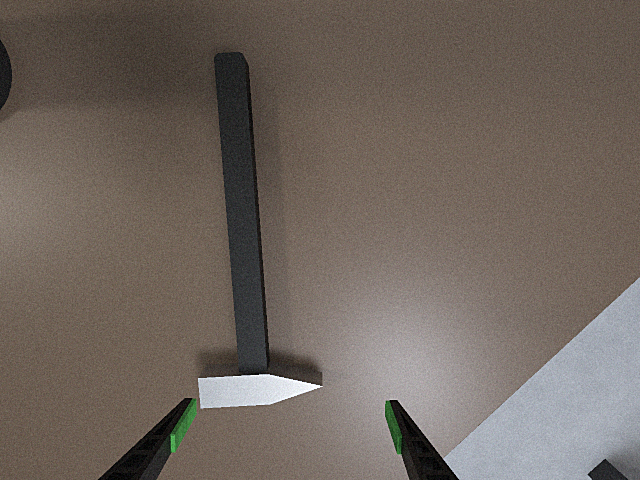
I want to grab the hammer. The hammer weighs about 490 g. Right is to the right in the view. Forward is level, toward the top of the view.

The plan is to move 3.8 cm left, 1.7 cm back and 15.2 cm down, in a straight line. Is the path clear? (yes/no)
yes

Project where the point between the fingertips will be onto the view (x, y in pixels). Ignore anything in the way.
(257, 329)
